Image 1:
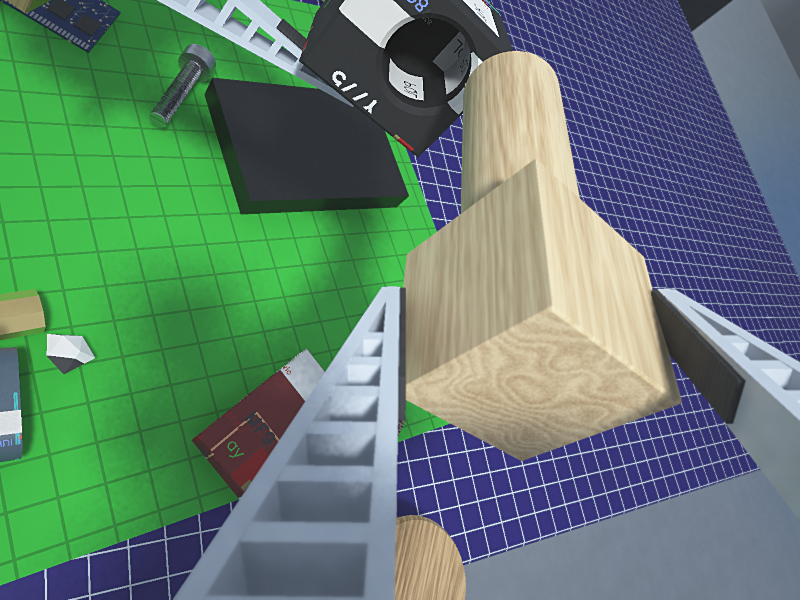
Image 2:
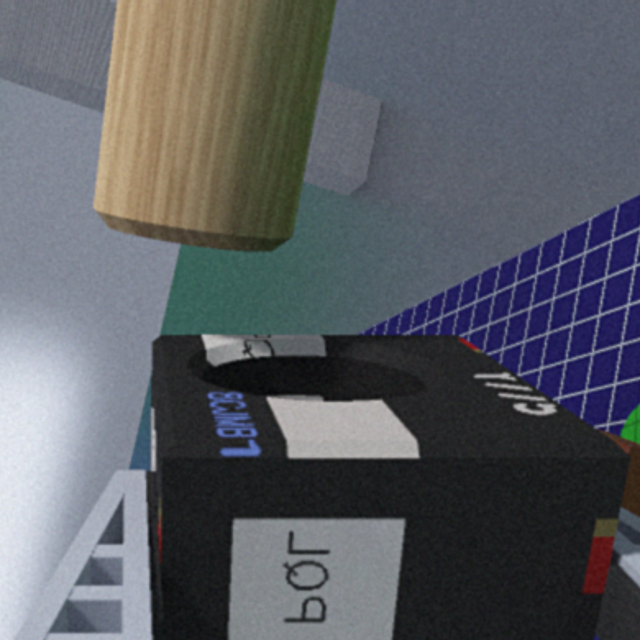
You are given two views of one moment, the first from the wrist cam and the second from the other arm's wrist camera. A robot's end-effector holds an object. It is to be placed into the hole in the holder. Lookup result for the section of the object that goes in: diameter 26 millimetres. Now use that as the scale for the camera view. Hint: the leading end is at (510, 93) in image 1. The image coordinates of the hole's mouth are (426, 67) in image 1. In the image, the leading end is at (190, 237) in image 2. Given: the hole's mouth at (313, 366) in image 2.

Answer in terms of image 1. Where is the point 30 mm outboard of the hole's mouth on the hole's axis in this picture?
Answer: (429, 113)
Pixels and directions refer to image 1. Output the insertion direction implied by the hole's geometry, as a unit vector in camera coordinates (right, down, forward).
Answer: [0.01, -0.68, 0.73]
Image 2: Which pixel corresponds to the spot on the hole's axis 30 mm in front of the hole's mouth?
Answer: (332, 88)
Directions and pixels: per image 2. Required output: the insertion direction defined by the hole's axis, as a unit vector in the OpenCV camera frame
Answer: [0.00, 0.93, 0.37]
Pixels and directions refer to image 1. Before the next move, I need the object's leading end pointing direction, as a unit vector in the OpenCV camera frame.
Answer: [0.08, -0.76, 0.65]
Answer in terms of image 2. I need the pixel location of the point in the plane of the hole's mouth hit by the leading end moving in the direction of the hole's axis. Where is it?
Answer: (188, 332)
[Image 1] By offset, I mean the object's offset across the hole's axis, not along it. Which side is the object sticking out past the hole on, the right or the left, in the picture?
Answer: right
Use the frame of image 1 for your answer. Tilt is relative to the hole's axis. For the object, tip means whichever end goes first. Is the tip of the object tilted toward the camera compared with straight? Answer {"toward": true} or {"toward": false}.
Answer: {"toward": true}
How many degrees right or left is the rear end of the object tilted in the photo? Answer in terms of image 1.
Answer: 6° left.
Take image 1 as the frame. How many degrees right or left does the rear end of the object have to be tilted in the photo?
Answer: 6° right.
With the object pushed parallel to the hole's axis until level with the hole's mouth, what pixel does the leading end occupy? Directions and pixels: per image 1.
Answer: (504, 75)
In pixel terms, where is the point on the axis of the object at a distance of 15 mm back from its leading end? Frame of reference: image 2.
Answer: (209, 114)
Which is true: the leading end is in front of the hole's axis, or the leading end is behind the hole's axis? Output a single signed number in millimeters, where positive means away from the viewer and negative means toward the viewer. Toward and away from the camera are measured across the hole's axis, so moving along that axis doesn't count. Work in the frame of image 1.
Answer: 8
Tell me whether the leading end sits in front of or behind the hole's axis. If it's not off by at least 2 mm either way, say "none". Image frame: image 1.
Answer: Behind
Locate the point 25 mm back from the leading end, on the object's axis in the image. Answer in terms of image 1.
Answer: (514, 146)
